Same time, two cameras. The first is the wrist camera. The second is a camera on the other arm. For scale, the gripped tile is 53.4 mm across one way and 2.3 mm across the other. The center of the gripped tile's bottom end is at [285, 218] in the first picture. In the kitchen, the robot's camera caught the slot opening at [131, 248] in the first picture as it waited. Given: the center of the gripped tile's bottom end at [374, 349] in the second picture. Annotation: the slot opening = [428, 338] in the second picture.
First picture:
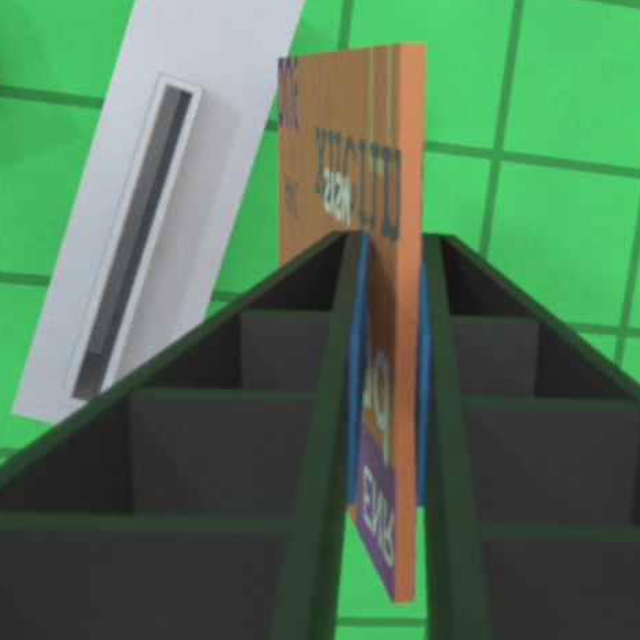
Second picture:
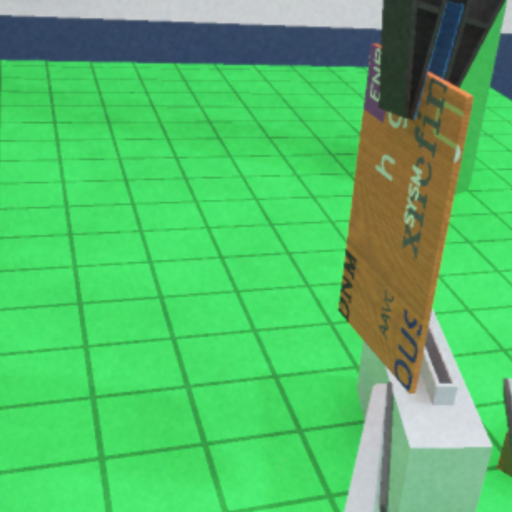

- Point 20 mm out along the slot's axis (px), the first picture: [132, 266]
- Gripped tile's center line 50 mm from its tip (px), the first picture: [331, 263]
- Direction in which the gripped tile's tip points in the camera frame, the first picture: [-0.25, -0.20, 0.95]
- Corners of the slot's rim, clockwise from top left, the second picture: [407, 299], [418, 299], [452, 383], [440, 383]
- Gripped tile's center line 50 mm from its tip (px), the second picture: [395, 214]
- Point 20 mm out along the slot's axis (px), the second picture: [437, 290]
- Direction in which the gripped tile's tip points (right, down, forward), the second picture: [-0.12, 0.84, 0.53]
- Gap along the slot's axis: 3 mm
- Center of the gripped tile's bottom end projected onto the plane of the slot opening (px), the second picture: [372, 357]
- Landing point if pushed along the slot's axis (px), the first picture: [282, 216]

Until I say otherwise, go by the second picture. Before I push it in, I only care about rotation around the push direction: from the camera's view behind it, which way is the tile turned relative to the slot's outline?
Counterclockwise

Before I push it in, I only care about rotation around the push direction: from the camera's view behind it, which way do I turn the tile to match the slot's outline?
Clockwise

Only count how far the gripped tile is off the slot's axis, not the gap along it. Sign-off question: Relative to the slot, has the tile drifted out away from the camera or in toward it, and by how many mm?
In toward the camera, 19 mm

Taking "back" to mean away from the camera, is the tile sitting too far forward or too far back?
too far forward

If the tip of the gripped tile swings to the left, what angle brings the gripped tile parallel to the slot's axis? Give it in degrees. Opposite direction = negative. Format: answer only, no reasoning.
-1

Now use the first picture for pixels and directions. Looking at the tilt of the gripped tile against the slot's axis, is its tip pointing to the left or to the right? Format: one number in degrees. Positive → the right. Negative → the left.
1

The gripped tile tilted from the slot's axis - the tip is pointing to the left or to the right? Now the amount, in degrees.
Right, 1°
